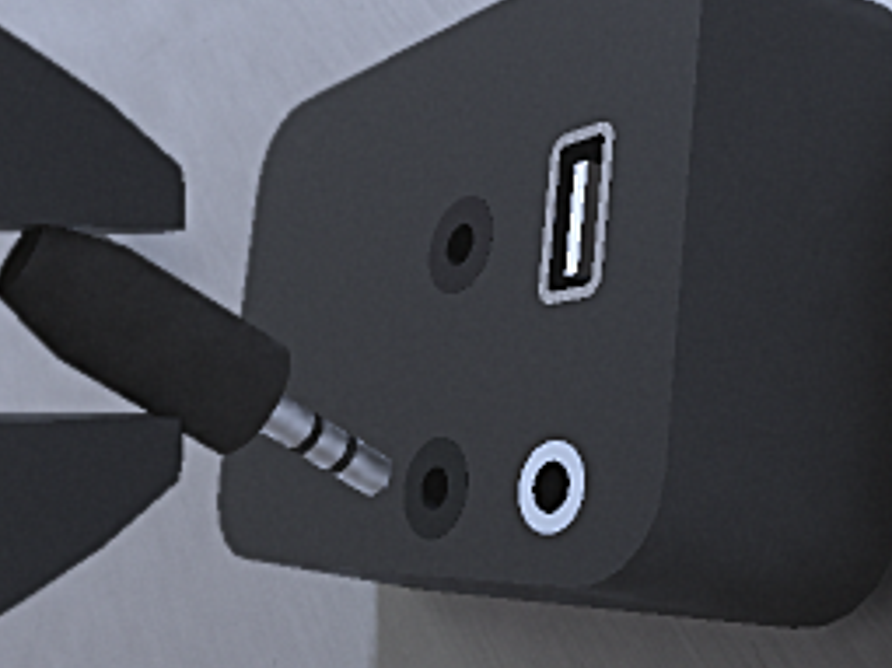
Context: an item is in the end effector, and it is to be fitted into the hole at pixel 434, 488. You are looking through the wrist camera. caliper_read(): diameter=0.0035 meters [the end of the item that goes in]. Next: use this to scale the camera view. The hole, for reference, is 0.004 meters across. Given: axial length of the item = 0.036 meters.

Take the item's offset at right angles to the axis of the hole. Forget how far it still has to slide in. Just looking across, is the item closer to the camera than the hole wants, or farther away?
closer

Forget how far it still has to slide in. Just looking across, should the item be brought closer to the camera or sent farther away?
farther away

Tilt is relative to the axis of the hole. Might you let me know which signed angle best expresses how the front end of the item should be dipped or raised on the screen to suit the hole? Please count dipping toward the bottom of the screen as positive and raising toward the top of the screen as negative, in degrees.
-17.8°

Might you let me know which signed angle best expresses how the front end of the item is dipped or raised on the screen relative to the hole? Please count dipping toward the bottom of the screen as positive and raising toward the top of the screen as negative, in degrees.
+17.8°
